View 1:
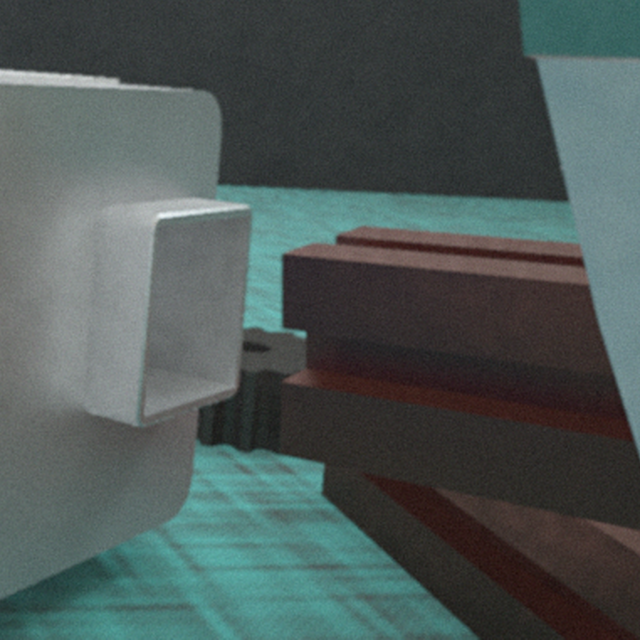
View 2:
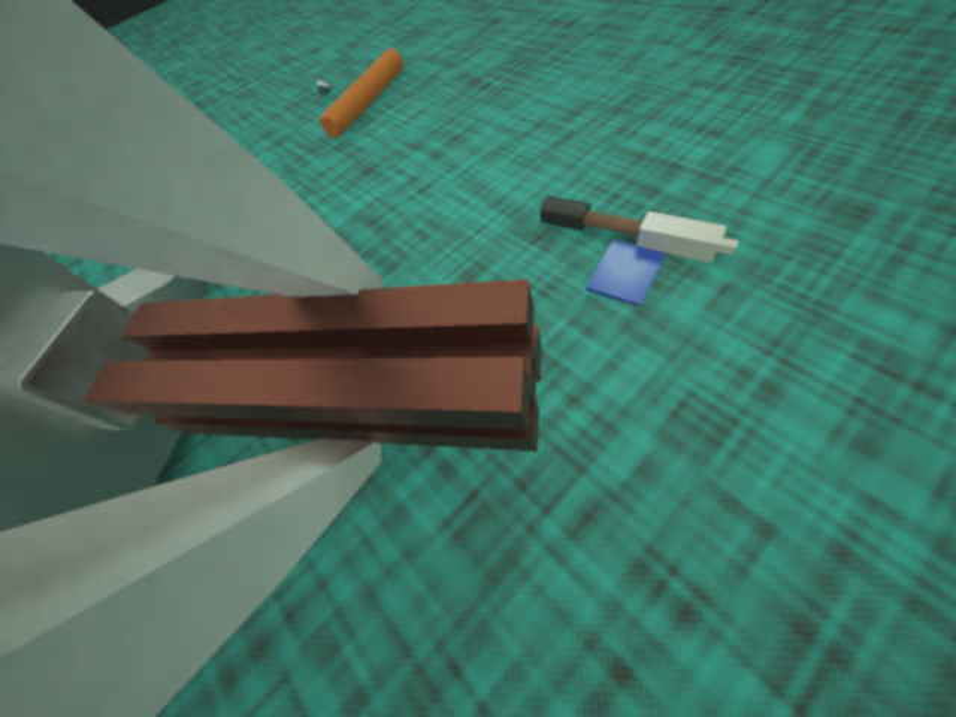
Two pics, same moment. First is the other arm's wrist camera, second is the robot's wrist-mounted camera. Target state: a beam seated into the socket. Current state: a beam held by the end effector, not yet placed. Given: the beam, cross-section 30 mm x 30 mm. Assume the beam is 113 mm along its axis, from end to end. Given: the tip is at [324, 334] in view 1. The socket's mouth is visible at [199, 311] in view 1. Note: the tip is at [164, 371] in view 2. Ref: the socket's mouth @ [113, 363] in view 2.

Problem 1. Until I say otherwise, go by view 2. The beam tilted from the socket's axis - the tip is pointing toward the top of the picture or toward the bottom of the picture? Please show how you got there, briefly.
Tip at [164, 371]
50 mm back along its center line: [303, 371]
If it were straight, that would be at [308, 376]
The difference has a component of 5.1 px toward the top of the picture
At about 3.62 px/mm, that's 5.1 / 3.62 = 1.4 mm
Its back end leans asin(1.4 / 50) = 2° that way, so its tip points toward the bottom of the picture
Answer: down
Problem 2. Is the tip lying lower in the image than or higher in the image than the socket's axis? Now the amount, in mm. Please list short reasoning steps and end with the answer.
Tip at [164, 371], socket at [113, 363]
Gap along the axis ≈ 23.2 mm
Pushed straight in, it lands at [106, 369]
Its miss has a component of 6.3 px toward the bottom of the picture
Scale that way ≈ 3.11 px/mm
Offset = 6.3 / 3.11 = 2.0 mm
Answer: 2.0 mm lower
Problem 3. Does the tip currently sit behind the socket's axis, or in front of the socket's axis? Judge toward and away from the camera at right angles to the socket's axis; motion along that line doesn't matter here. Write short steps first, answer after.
View 2: tip at [164, 371], socket at [113, 363]
View 1: tip at [324, 334], socket at [199, 311]
Let g be the gap along the axis, d the offset away from view 2's camera, and s the offset downward in view 2
s ≈ 2.0 mm
In view 2 it looks 11.5 mm out along the axis: 0.57 g + 0.82 d - 0.01 s = 11.5
In view 1 it looks 19.2 mm out along the axis: 0.89 g + 0.29 d - 0.36 s = 19.2
Solving: g = 23.0 mm, d = -2.0 mm
Answer: in front
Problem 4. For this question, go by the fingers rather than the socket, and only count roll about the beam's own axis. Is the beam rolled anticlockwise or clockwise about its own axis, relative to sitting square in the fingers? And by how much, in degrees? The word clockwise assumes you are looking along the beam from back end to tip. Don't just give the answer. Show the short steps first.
Across its tip, its midline runs from [140, 418] to [185, 329]
Square in the fingers, that would run from [165, 420] to [163, 322]
So it's rolled about 27° clockwise
Answer: 27° clockwise
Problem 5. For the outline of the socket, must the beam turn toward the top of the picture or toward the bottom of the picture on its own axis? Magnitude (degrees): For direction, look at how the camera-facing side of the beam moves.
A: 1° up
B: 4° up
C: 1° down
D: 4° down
B
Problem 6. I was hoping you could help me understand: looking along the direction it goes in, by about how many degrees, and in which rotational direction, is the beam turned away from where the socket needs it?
4° counterclockwise
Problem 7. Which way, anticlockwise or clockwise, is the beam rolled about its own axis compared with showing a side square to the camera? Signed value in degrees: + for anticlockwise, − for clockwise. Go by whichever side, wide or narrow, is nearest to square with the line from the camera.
-25
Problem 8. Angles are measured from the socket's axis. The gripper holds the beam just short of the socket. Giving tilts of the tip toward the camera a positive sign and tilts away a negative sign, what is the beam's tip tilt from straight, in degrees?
-3°
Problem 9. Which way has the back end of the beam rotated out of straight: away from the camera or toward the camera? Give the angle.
Toward the camera, 3°
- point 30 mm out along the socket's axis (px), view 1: [373, 346]
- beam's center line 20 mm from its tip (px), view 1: [456, 353]
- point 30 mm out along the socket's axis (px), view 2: [189, 366]
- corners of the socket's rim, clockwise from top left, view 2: [95, 296], [176, 348], [130, 425], [26, 384]
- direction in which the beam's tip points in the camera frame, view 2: [-0.97, 0.01, 0.26]
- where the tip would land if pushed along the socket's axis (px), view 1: [191, 308]
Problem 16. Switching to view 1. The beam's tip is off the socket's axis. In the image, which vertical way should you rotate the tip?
Up
